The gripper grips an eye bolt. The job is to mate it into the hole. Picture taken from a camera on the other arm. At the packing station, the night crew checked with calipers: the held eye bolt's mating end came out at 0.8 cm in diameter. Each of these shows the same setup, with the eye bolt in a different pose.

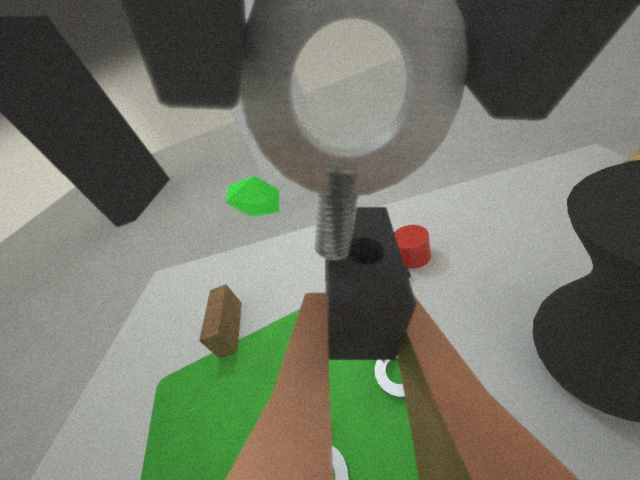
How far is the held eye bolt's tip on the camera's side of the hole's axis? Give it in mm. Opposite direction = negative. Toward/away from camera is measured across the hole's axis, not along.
1.7
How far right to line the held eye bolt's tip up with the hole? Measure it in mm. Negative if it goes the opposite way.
7.4
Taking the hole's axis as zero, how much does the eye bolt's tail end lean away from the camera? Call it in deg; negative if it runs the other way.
6
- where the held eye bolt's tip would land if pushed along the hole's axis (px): (331, 252)

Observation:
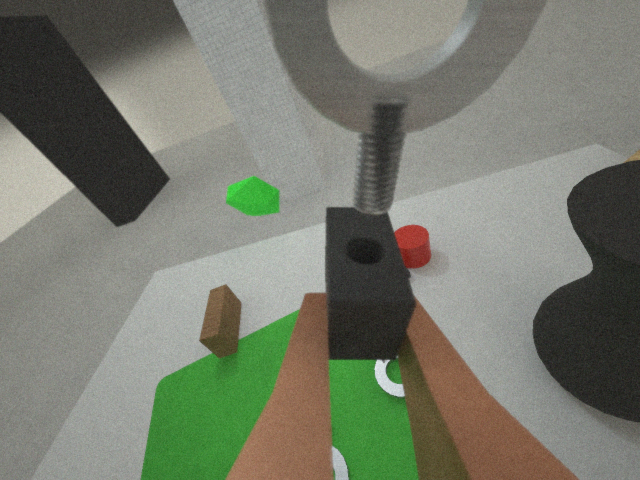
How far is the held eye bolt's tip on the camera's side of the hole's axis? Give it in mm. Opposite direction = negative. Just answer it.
0.0
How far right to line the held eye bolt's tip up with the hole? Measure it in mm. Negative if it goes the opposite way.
0.0
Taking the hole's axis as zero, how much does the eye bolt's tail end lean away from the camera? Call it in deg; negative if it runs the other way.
0
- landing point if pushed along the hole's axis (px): (365, 250)

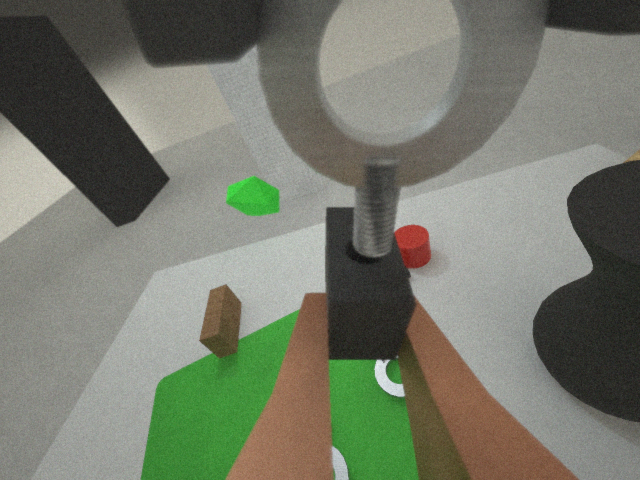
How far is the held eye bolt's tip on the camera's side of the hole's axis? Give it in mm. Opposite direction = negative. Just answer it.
3.4
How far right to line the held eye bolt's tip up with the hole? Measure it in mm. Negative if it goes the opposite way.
-1.4
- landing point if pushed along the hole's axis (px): (369, 261)

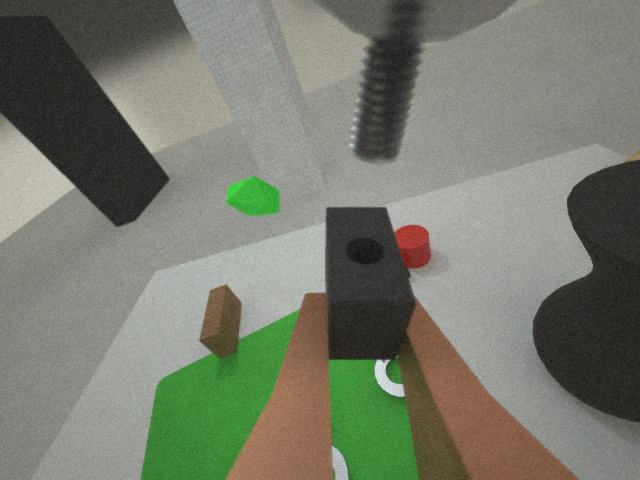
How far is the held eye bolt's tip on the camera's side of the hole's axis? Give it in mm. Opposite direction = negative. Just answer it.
5.0
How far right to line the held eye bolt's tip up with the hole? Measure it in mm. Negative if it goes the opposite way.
0.9
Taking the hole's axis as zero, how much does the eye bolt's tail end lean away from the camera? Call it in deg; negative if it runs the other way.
2
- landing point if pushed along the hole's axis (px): (358, 265)

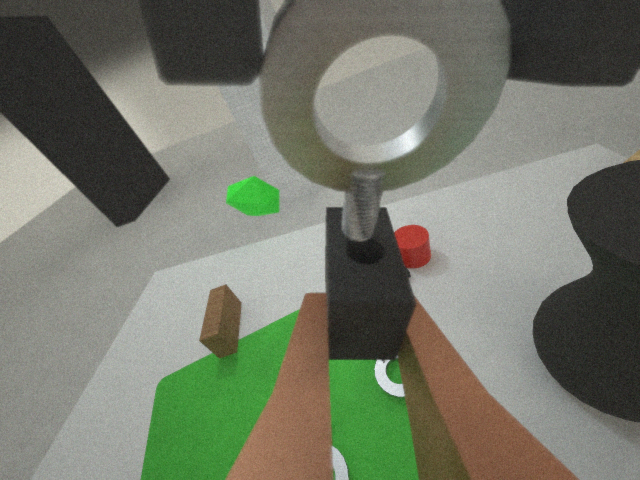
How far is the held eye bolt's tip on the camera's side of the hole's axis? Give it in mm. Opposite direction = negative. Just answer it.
-6.2
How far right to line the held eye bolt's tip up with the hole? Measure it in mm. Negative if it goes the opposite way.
2.3
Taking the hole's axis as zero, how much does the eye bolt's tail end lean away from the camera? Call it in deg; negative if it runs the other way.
-14
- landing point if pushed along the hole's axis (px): (357, 232)

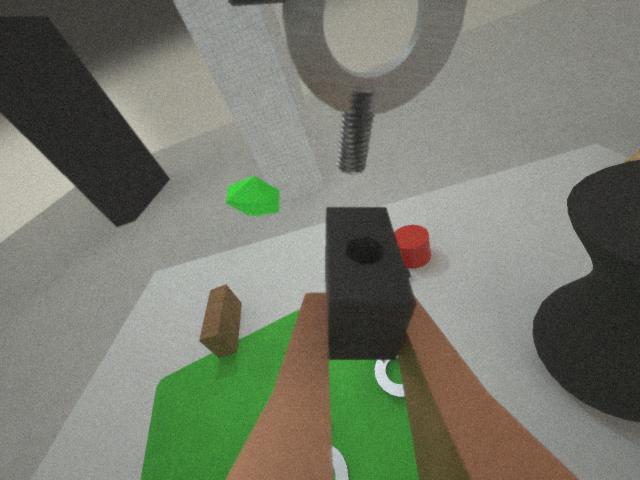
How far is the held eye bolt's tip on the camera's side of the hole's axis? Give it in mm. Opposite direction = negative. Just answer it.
-22.4
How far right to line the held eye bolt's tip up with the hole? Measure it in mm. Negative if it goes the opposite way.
5.6
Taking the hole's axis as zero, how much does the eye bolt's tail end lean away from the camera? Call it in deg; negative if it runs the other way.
1
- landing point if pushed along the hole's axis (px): (348, 195)

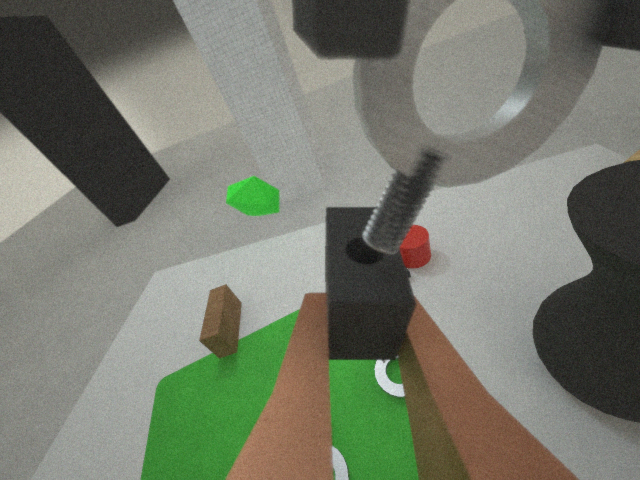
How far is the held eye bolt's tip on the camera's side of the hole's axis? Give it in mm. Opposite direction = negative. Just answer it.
3.7
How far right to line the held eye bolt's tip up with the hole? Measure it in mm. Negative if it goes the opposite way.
-2.8
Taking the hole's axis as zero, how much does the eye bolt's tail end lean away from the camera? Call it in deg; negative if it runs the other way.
15
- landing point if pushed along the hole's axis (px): (375, 263)

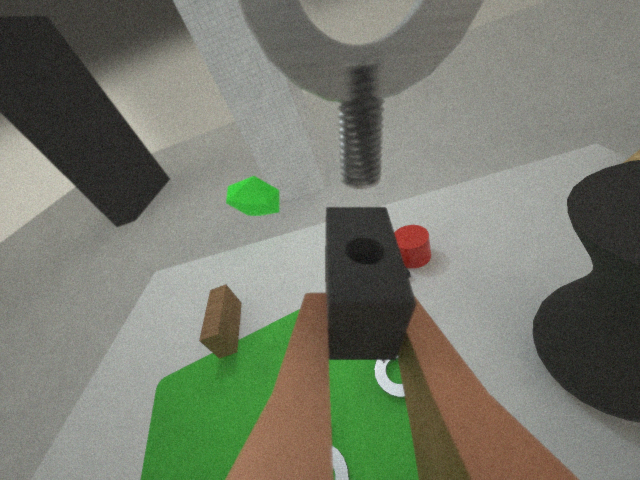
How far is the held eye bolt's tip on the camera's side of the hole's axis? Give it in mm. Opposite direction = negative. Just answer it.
-2.2
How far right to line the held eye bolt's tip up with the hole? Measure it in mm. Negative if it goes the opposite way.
2.7
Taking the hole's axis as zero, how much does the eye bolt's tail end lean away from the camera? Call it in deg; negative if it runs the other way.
5
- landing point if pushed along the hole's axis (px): (353, 242)
